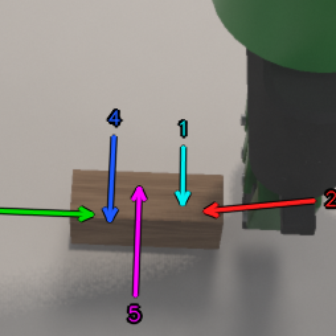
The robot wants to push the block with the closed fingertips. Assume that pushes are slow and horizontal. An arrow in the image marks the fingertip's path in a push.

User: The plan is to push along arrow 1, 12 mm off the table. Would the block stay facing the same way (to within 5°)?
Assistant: No
